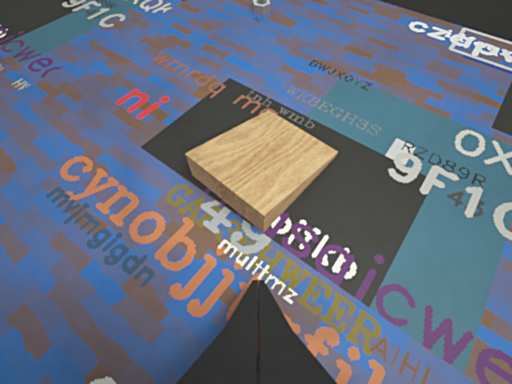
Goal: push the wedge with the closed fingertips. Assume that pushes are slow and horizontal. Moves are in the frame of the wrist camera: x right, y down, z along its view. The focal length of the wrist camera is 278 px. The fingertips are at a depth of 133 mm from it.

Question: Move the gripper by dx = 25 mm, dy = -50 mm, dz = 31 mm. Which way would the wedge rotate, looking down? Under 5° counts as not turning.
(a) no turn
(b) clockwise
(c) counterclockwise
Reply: c

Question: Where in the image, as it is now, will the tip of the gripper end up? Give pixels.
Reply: (299, 184)

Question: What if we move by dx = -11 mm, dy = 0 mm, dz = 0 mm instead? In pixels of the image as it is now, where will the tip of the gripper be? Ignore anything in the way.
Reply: (234, 285)
